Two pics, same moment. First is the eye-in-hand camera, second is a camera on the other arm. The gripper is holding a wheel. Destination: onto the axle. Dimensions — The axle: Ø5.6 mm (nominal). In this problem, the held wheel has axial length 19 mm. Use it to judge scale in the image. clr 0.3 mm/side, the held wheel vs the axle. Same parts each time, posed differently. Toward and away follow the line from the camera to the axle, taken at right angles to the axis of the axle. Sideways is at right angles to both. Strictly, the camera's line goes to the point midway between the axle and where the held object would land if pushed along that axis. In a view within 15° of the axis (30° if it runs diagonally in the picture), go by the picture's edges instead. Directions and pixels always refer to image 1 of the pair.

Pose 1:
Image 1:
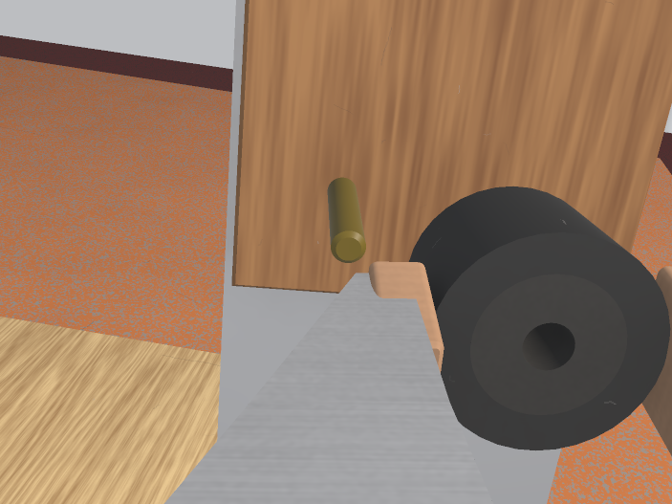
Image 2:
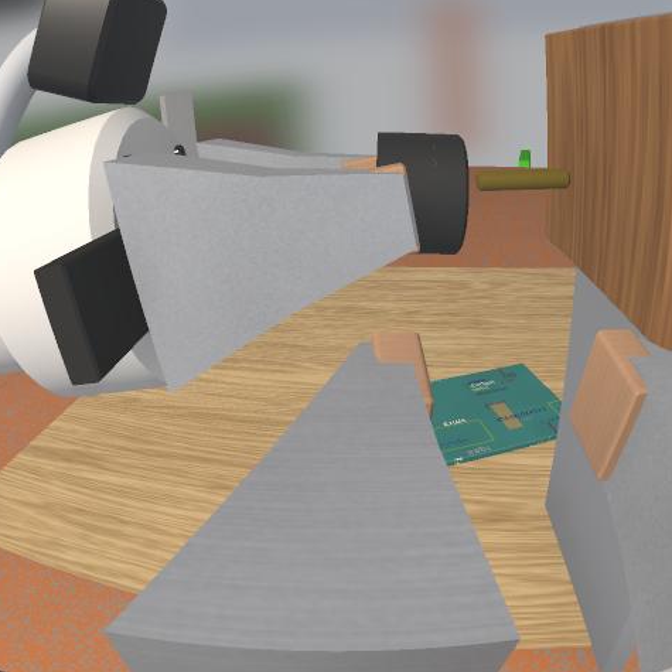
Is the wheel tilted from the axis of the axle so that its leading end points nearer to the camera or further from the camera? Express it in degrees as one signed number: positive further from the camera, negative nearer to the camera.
4.0

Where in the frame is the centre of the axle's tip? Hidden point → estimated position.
(348, 249)

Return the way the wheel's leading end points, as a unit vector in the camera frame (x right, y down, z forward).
[-0.02, -0.27, 0.96]

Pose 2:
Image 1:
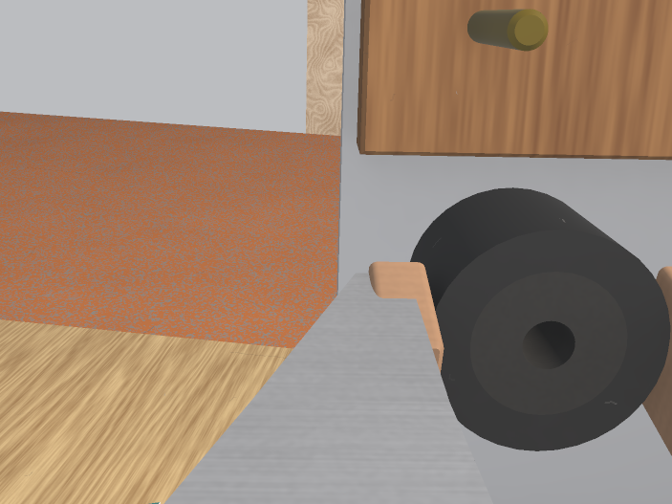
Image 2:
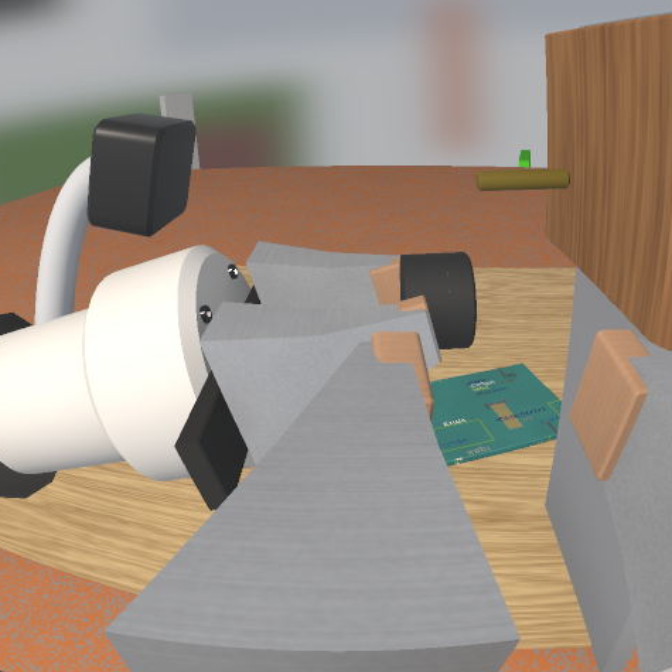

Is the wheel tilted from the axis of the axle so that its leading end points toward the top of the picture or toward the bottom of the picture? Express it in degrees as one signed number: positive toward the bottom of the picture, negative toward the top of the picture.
0.2

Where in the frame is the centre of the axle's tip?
(529, 30)

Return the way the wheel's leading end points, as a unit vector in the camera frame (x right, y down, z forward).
[-0.01, -0.24, 0.97]

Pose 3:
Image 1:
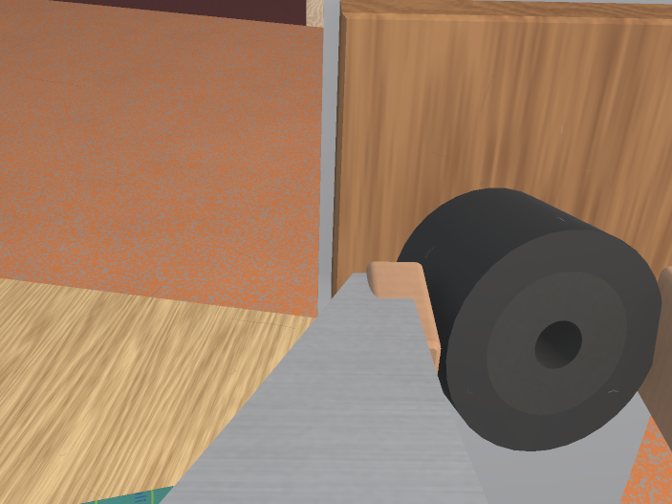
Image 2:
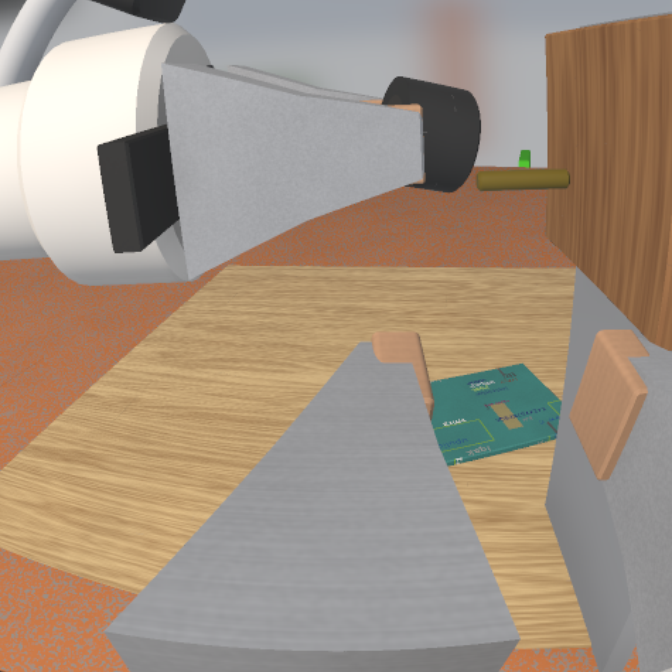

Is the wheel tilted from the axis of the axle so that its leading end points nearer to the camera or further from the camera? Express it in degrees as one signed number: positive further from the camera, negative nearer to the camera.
7.9

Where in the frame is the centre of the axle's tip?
(466, 318)

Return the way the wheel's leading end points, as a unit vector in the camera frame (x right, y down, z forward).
[-0.24, -0.24, 0.94]
